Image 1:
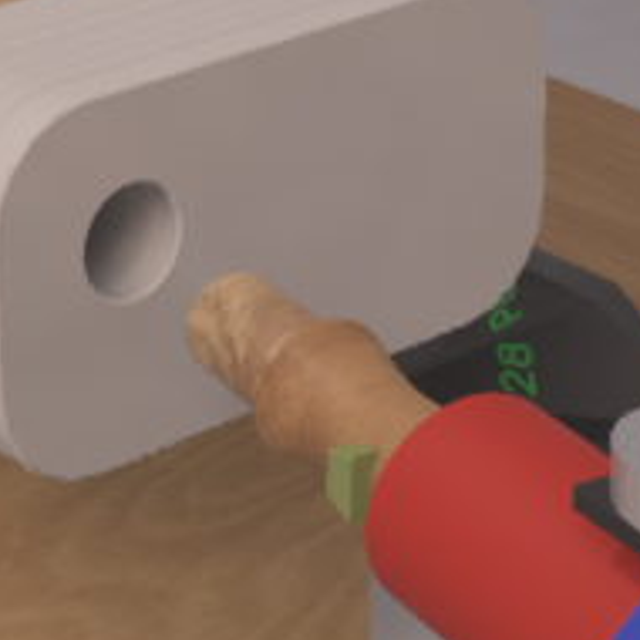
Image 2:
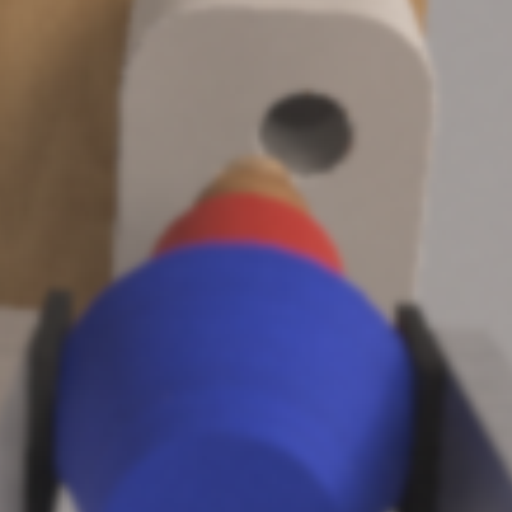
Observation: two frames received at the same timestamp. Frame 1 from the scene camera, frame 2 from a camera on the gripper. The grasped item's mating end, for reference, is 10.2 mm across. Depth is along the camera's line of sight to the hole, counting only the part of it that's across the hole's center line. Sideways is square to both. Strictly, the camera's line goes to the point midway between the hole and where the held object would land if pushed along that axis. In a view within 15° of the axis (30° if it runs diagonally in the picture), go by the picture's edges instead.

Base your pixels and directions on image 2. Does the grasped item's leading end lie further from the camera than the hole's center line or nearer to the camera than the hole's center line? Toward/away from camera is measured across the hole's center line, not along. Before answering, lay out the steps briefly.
Image 2: tip at (253, 195), hole at (305, 136)
Image 1: tip at (229, 319), hole at (133, 242)
Let g be the gap along the axis, d the offset away from image 2's camera, and s the offset to the right in image 2
s ≈ -6.9 mm
In image 2 it looks 6.2 mm out along the axis: 0.41 g + 0.91 d + 0.04 s = 6.2
In image 1 it looks 11.2 mm out along the axis: 0.71 g + 0.54 d - 0.46 s = 11.2
Solving: g = 9.0 mm, d = 3.1 mm
=> Further
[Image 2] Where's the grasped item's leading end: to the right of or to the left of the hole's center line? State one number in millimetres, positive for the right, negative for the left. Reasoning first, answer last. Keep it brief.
Tip at (253, 195), hole at (305, 136)
Gap along the axis ≈ 8.9 mm
Pushed straight in, it lands at (252, 164)
Its miss has a component of 55.6 px to the left
Scale that way ≈ 8.07 px/mm
Offset = 55.6 / 8.07 = 6.9 mm
=> -6.9
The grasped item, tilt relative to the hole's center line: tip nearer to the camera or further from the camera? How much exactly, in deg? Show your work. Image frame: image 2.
If it were straight, the grasped item would be seen about 26° from end-on
It's seen about 14° from end-on
Its rear end leans 26 - 14 = 12° nearer to the camera, so its tip points further from the camera
=> 12° further
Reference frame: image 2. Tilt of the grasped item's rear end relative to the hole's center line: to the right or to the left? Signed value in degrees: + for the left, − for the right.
1
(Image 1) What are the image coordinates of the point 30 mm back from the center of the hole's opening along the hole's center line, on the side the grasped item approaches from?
(359, 338)
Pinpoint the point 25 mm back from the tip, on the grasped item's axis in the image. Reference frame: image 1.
(379, 435)
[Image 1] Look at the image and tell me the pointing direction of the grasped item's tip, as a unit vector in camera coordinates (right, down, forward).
[-0.42, -0.31, 0.85]
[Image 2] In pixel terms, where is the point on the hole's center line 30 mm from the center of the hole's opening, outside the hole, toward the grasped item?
(319, 251)
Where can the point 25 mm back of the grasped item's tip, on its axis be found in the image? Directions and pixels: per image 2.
(248, 255)
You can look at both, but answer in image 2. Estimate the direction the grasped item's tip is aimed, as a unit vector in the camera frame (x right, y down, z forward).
[0.03, -0.16, 0.99]
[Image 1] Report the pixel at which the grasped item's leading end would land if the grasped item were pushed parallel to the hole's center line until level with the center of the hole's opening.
(167, 292)
